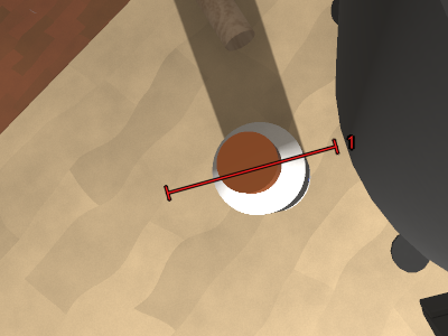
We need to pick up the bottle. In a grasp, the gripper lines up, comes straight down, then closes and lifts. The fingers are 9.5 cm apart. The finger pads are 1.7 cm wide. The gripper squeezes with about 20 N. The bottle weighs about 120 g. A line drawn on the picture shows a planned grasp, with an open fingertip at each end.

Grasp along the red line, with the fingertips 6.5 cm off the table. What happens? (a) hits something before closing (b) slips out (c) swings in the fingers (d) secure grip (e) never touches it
d
